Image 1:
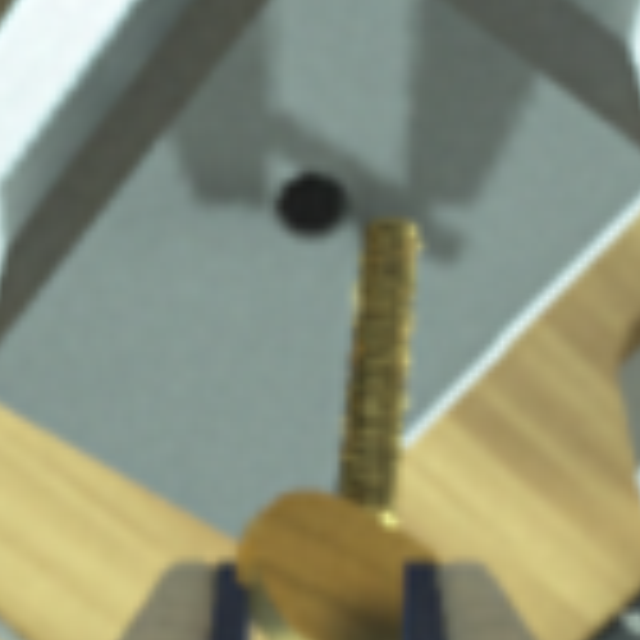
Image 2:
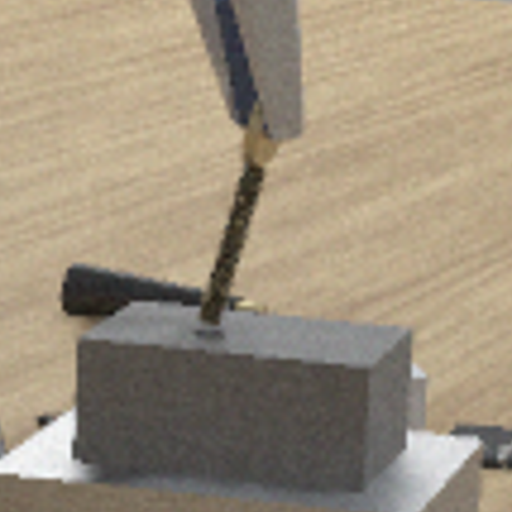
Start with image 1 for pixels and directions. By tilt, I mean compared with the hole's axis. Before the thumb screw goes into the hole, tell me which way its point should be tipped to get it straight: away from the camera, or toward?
Away
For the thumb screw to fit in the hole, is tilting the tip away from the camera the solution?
Yes
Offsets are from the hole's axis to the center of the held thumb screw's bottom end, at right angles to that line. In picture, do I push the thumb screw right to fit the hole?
No
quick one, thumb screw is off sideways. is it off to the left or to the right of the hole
to the right
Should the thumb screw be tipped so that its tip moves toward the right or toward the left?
Its tip should move toward the left.
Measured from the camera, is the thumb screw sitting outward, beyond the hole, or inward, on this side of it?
Outward
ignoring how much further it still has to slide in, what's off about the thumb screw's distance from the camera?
it's too far
